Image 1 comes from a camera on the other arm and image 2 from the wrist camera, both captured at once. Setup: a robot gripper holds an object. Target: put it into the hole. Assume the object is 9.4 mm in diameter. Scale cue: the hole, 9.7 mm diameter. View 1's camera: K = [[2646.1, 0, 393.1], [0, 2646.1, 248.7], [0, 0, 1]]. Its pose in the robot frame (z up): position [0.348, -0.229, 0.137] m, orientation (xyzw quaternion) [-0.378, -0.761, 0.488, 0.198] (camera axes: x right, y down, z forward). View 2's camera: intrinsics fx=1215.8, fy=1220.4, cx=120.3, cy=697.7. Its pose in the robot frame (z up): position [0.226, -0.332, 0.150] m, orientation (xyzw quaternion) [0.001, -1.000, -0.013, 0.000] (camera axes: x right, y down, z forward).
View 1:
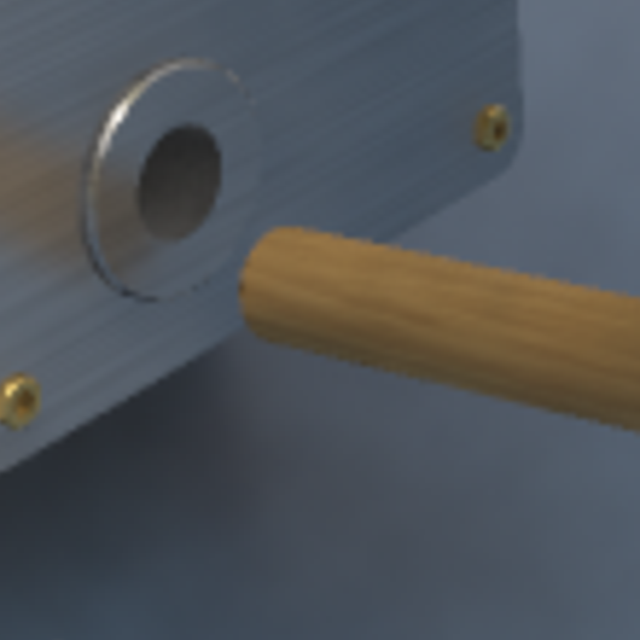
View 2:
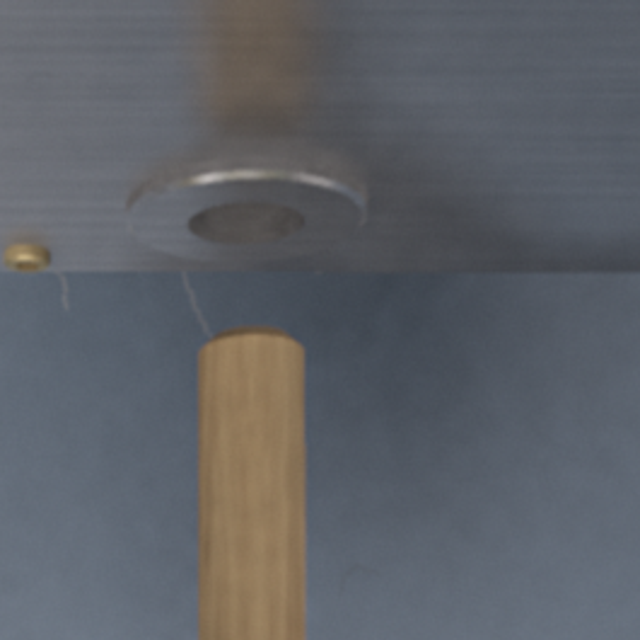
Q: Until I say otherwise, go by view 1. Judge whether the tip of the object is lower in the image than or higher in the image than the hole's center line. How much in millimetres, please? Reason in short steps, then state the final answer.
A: Tip at (269, 281), hole at (180, 182)
Gap along the axis ≈ 7.5 mm
Pushed straight in, it lands at (200, 259)
Its miss has a component of 66.5 px toward the bottom of the picture
Scale that way ≈ 12.43 px/mm
Offset = 66.5 / 12.43 = 5.3 mm
Answer: 5.3 mm lower
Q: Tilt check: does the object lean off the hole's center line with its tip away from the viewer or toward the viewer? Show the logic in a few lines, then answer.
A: Tip at (269, 281)
30 mm back along its center line: (570, 349)
If it were straight, that would be at (574, 382)
The difference has a component of 11.9 px toward the viewer
At about 7.31 px/mm, that's 11.9 / 7.31 = 1.6 mm
Its tail end leans asin(1.6 / 30) = 3° that way, so its tip points away from the viewer
Answer: Away
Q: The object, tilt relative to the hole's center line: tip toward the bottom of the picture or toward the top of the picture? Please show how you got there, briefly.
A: Tip at (269, 281)
30 mm back along its center line: (570, 349)
If it were straight, that would be at (574, 382)
The difference has a component of 30.6 px toward the top of the picture
At about 13.78 px/mm, that's 30.6 / 13.78 = 2.2 mm
Its tail end leans asin(2.2 / 30) = 4° that way, so its tip points toward the bottom of the picture
Answer: Down
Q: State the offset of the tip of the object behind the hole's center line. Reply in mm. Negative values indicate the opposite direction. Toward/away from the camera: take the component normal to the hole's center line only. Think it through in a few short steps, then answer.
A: View 1: tip at (269, 281), hole at (180, 182)
View 2: tip at (250, 339), hole at (245, 224)
Let g be the gap along the axis, d the offset away from view 1's camera, and s the offset downward in view 1
s ≈ 5.4 mm
In view 1 it looks 9.0 mm out along the axis: 0.75 g + 0.66 d - 0.01 s = 9.0
In view 2 it looks 0.5 mm across the axis (right is positive): 0.76 d - 0.65 s = 0.5
Solving: g = 7.4 mm, d = 5.3 mm
Answer: 5.3
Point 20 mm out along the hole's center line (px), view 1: (372, 242)
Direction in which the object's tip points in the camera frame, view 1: [-0.76, -0.16, 0.63]
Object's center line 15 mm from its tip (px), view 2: (251, 506)
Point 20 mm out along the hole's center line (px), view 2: (244, 467)
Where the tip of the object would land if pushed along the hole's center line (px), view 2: (251, 254)
